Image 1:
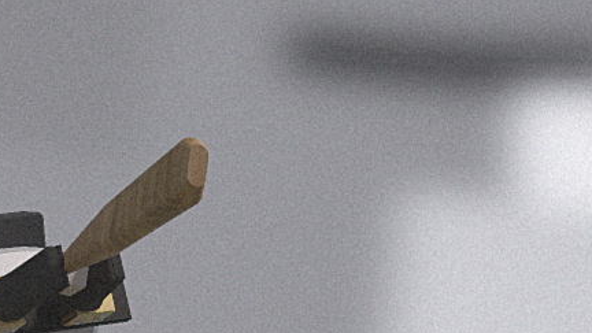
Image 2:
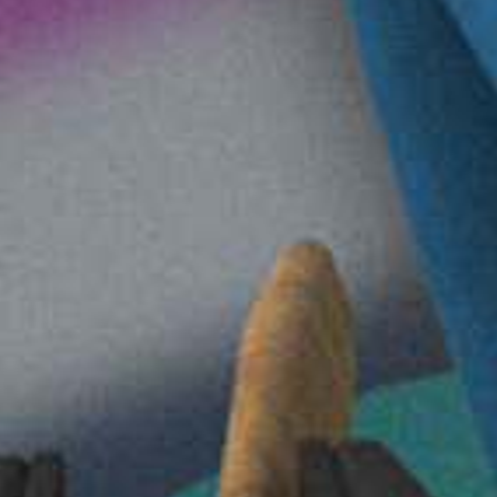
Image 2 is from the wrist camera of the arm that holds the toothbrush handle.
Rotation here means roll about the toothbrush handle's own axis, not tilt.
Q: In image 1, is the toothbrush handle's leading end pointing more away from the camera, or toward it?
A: Toward

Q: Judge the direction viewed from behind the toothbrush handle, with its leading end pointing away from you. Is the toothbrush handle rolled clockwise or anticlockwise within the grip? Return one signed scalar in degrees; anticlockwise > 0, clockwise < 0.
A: +19.1

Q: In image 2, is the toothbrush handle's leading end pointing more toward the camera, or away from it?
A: Away

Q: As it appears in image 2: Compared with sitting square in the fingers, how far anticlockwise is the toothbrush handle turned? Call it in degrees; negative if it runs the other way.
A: +19.1

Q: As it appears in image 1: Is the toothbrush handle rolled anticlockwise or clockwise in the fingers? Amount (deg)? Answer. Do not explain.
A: Clockwise, 19.1 degrees

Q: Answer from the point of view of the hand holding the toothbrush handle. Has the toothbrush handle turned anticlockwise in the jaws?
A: Yes
